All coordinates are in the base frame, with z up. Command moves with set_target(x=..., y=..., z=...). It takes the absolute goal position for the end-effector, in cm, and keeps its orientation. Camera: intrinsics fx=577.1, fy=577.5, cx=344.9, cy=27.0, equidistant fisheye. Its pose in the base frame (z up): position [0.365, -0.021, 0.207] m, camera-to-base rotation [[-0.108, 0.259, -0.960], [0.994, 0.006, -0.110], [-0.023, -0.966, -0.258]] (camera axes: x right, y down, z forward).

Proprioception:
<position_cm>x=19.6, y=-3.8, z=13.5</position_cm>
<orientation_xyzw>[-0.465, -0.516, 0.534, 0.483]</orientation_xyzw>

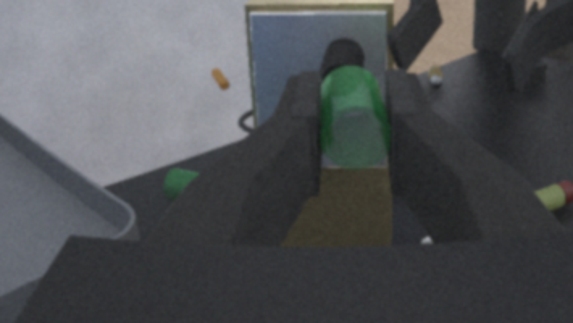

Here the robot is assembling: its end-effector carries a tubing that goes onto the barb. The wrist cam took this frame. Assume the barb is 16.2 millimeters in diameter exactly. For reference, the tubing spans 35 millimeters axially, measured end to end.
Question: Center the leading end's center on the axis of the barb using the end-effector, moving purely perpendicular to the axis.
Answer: set_target(x=19.6, y=-4.2, z=13.5)
